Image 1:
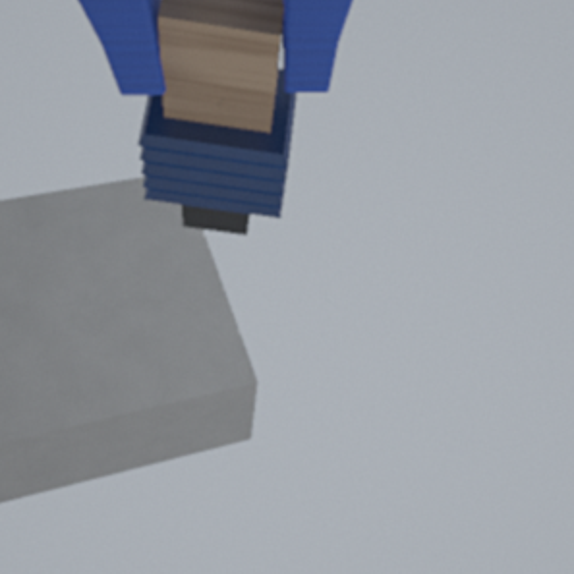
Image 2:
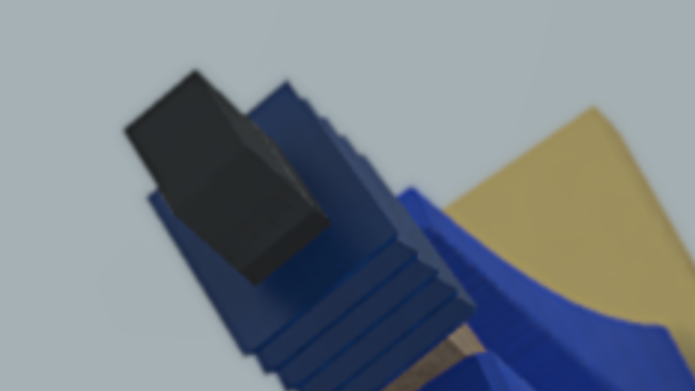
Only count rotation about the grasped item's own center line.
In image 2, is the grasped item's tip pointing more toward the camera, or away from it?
Toward
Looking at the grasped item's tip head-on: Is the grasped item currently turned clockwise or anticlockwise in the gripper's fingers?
Anticlockwise
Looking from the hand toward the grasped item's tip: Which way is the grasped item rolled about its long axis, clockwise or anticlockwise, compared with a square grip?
Clockwise
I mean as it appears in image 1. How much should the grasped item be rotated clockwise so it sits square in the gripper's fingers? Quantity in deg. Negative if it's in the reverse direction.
-8
